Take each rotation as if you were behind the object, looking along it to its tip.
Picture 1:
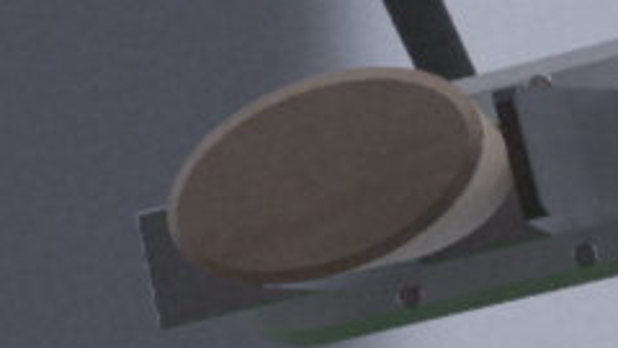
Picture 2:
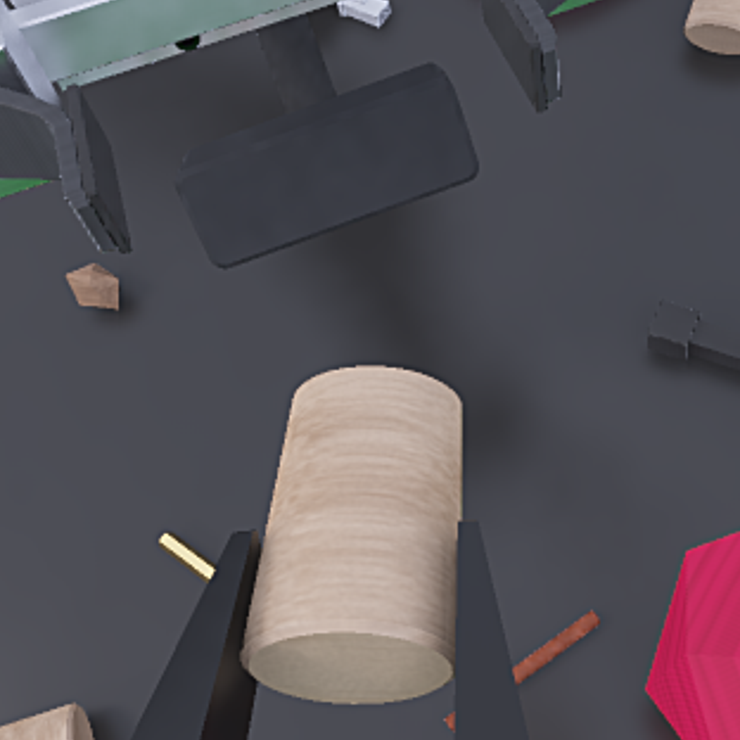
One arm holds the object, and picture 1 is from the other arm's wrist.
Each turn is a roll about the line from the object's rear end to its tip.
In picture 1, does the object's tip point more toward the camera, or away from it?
Toward
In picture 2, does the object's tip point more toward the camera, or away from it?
Away
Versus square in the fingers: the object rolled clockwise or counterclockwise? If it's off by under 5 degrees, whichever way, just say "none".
Clockwise
